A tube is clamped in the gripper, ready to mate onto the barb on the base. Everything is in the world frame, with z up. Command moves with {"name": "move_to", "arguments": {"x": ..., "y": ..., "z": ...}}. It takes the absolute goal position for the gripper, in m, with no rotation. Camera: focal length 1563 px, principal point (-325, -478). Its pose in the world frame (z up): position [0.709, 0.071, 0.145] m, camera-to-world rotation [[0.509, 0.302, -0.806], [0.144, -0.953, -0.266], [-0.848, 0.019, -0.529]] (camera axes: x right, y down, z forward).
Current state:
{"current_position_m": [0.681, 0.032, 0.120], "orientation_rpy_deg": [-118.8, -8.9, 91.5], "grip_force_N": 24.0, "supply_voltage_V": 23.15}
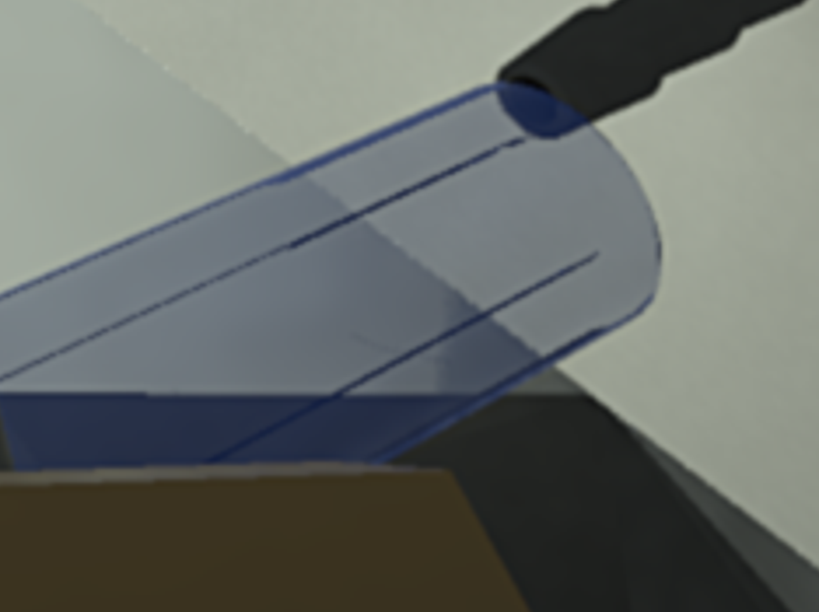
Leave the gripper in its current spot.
{"name": "move_to", "arguments": {"x": 0.681, "y": 0.032, "z": 0.120}}
